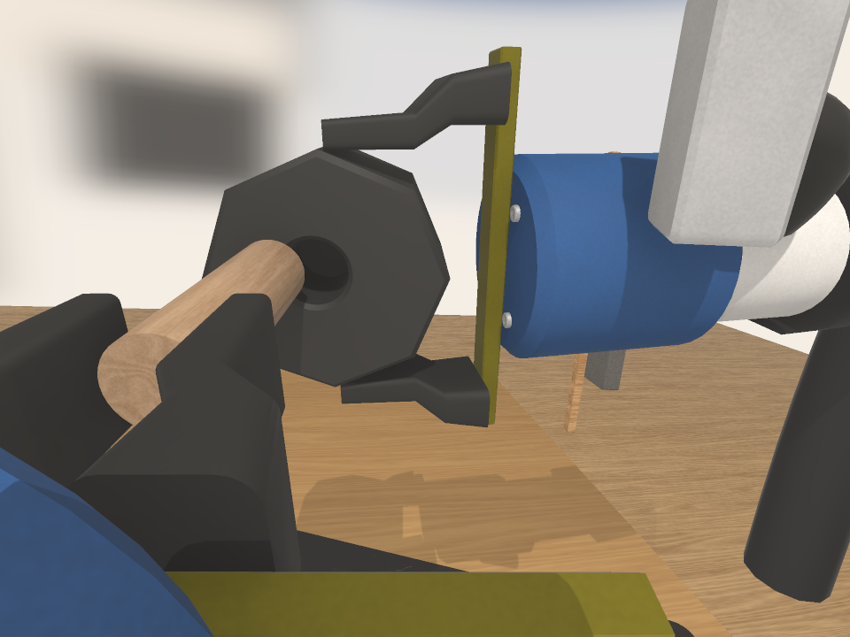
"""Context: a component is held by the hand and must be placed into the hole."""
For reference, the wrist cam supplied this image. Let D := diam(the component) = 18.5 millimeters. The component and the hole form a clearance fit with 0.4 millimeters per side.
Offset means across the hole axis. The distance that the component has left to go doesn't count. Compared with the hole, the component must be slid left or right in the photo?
Right
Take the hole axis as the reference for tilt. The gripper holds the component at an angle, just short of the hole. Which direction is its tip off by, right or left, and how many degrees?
Right, 2 degrees
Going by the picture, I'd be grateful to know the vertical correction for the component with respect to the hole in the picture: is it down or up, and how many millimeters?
Down, 0.8 mm
